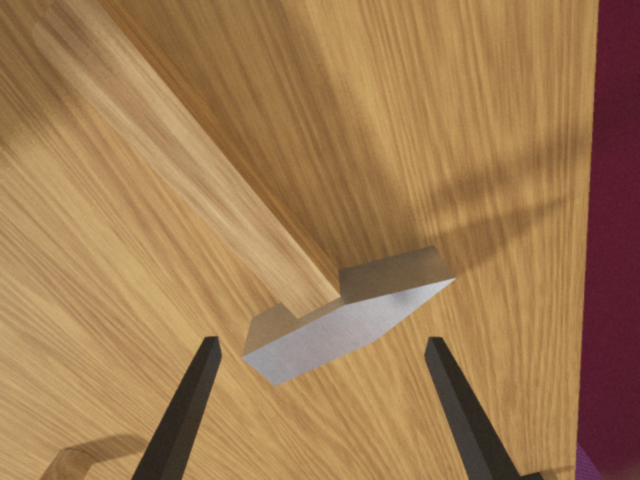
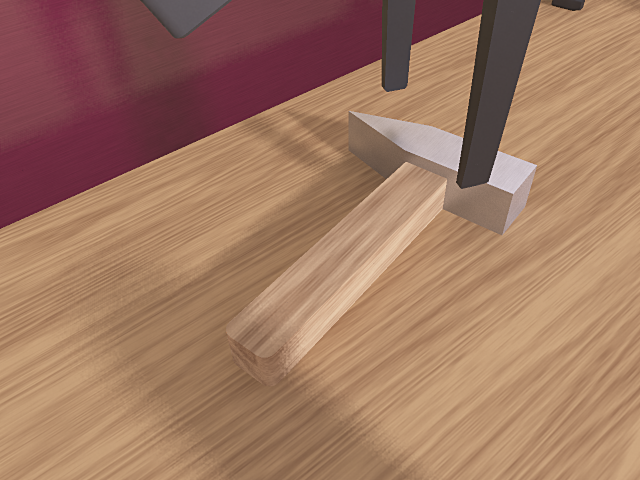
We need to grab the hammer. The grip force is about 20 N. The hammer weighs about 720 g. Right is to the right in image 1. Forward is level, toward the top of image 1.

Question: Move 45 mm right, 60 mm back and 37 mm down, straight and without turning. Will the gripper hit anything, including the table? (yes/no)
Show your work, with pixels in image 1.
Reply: Path of the gripper's tip: (323, 345) to (390, 364)
Height above the table: 47 mm to 11 mm
After 40 mm, a finger hits the hammer at (276, 349).
Answer: yes

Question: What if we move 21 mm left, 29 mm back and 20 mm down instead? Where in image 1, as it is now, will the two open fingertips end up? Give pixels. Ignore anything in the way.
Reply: (200, 353) and (367, 353)

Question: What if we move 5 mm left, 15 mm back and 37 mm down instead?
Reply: (234, 311) and (393, 312)
